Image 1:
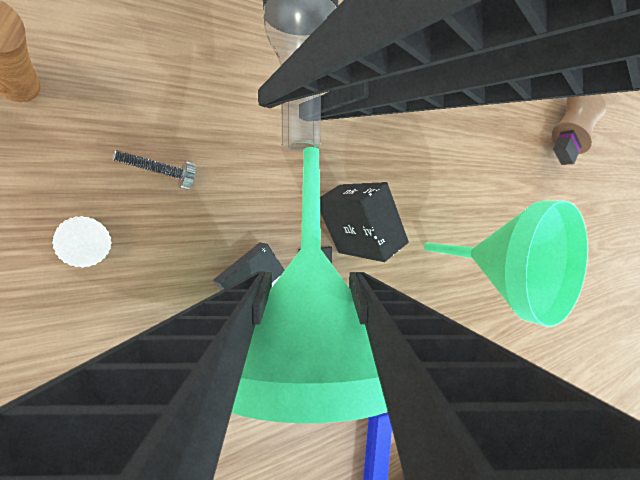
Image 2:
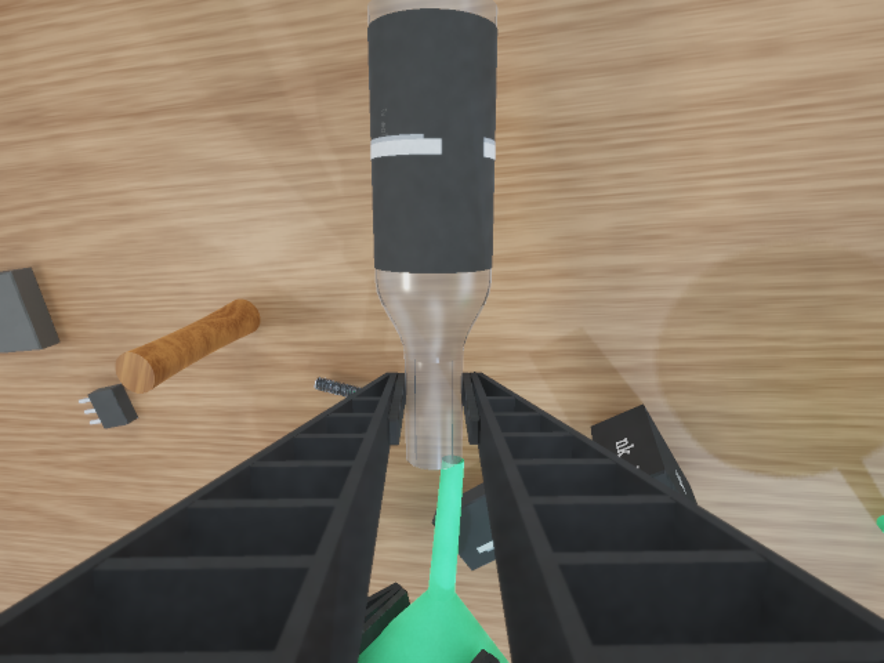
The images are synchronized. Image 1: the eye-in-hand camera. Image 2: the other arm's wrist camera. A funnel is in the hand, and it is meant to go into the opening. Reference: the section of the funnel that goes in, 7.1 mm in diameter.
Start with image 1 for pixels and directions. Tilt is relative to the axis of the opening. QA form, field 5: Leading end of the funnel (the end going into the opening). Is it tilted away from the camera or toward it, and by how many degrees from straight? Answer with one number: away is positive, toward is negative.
6.1°
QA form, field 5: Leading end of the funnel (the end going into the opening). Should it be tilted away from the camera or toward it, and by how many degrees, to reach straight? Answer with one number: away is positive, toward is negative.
-6.1°
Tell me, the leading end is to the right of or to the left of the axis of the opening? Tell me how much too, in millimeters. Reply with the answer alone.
4 mm right
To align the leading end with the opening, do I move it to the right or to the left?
Left
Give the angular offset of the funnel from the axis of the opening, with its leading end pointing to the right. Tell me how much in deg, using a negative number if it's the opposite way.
0.6
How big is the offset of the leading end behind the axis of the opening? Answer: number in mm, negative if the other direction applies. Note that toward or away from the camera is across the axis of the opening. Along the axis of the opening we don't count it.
3
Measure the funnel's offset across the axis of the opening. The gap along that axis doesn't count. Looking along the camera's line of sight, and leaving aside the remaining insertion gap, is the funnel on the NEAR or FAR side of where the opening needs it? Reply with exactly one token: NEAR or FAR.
FAR
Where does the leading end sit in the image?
[311, 149]
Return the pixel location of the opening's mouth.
[301, 146]
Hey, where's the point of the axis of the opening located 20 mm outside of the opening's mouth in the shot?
[301, 201]
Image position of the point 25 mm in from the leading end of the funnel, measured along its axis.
[310, 216]
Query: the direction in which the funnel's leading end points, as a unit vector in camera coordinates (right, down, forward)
[0.00, -0.99, 0.12]
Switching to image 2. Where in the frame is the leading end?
[453, 459]
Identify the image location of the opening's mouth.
[434, 457]
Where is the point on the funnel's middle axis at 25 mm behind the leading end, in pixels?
[445, 550]
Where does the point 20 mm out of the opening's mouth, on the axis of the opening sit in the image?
[434, 527]
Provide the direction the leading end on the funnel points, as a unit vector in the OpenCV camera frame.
[0.08, -0.98, -0.16]
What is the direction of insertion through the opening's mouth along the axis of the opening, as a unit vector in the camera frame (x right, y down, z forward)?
[0.00, -0.97, -0.22]
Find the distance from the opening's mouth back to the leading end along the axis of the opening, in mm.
0
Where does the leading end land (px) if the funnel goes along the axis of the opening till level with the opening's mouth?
[453, 458]
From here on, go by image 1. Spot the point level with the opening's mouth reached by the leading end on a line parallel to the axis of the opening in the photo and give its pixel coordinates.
[311, 148]
